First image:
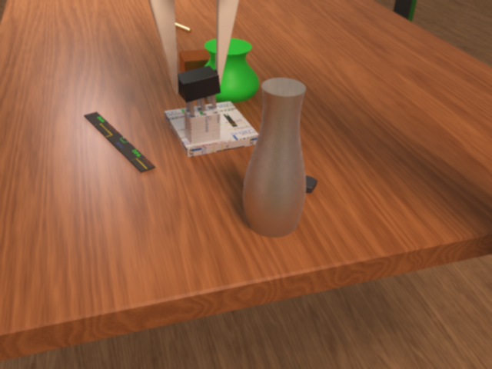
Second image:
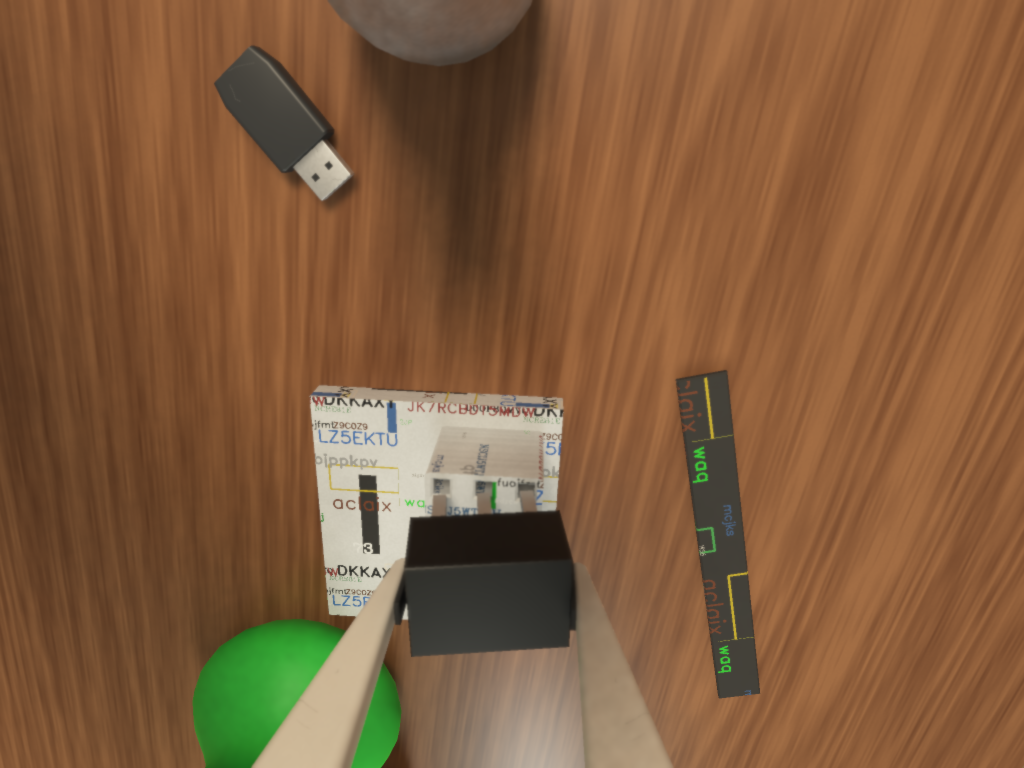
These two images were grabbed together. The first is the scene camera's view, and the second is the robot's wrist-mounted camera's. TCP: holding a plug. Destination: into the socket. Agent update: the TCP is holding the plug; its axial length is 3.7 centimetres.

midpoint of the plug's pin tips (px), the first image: [201, 107]
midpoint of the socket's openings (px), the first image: [202, 111]
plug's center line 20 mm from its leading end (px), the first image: [198, 90]
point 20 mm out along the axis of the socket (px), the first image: [201, 93]
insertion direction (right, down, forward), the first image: [-0.04, 0.81, 0.58]
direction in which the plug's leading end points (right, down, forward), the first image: [0.07, 0.78, 0.62]
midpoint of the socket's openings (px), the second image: [483, 508]
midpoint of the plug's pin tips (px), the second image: [483, 516]
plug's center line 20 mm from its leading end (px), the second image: [486, 561]
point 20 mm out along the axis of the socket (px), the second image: [476, 551]
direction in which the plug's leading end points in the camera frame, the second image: [-0.08, -0.37, 0.93]
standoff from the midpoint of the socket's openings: 4.0 mm
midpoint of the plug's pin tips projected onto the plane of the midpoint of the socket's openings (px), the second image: [485, 508]
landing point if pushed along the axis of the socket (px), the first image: [201, 111]
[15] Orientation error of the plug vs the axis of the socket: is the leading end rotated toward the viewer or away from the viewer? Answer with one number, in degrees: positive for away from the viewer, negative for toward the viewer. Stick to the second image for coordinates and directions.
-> +1.1
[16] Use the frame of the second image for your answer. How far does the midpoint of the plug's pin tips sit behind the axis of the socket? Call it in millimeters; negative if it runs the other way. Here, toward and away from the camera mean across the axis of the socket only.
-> +0.1
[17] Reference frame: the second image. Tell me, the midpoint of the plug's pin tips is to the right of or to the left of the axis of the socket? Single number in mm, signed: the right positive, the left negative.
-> +0.6
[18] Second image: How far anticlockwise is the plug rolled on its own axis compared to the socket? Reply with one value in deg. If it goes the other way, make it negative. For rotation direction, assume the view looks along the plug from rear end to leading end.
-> +2.3
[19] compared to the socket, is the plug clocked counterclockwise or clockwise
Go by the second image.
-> counterclockwise
